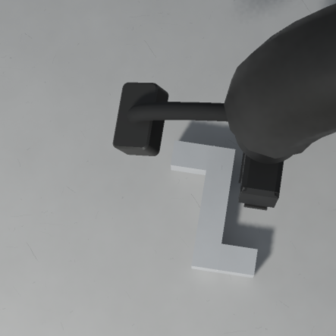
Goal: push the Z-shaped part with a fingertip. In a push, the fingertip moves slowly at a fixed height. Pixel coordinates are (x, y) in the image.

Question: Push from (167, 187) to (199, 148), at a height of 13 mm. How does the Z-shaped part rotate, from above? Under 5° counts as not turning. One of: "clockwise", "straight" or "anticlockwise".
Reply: clockwise
